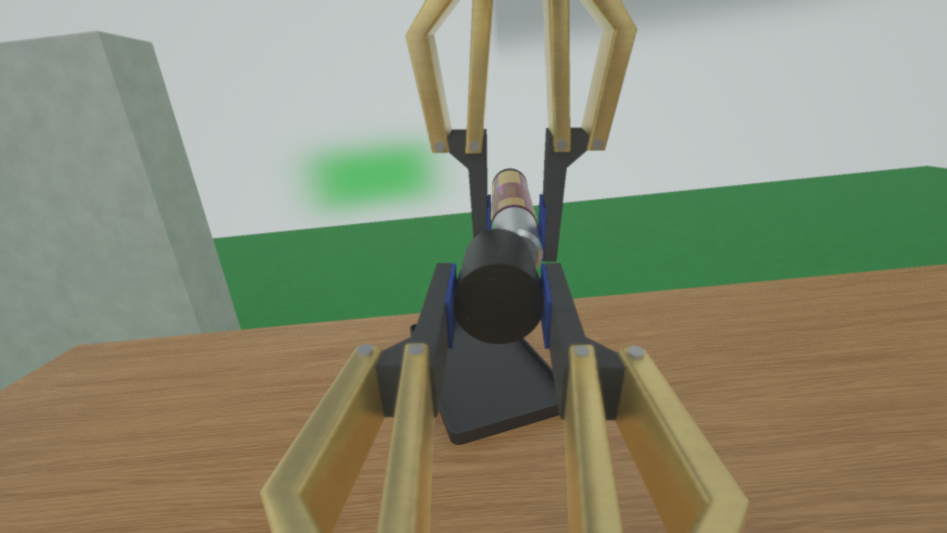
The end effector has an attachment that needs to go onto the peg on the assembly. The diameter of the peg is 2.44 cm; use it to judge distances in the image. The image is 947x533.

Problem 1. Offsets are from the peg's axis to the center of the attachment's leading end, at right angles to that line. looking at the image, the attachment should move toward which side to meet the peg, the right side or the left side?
the right side
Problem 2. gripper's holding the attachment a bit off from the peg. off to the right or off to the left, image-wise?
to the left
